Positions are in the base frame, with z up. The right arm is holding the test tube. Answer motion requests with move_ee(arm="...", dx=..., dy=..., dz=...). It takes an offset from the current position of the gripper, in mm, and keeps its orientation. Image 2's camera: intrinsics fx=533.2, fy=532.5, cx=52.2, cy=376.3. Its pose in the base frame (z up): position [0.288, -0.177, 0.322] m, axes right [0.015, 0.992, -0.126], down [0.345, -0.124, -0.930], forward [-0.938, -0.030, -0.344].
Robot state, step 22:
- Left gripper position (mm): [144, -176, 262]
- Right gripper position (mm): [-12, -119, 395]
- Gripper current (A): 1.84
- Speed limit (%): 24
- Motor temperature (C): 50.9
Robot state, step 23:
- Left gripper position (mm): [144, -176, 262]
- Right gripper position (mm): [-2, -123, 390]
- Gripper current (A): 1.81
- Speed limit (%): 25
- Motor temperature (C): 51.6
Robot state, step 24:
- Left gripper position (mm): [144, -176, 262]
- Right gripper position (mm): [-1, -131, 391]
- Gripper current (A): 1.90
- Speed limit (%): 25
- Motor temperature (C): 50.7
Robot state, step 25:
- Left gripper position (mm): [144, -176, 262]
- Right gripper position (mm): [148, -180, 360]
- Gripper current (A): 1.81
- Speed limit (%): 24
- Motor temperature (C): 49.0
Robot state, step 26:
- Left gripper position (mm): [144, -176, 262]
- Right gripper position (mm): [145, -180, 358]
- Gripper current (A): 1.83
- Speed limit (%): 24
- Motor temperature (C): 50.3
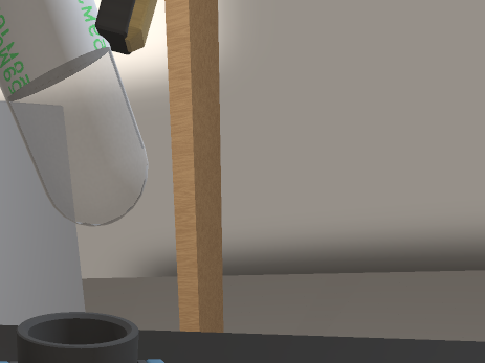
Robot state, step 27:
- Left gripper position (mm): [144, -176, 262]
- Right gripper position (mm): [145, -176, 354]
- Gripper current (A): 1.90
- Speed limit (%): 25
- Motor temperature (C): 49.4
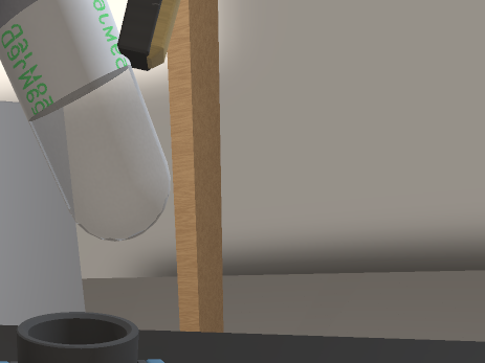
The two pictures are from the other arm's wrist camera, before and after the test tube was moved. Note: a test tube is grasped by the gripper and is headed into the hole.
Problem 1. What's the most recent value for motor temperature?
49.4 C
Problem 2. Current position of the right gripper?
[145, -176, 354]
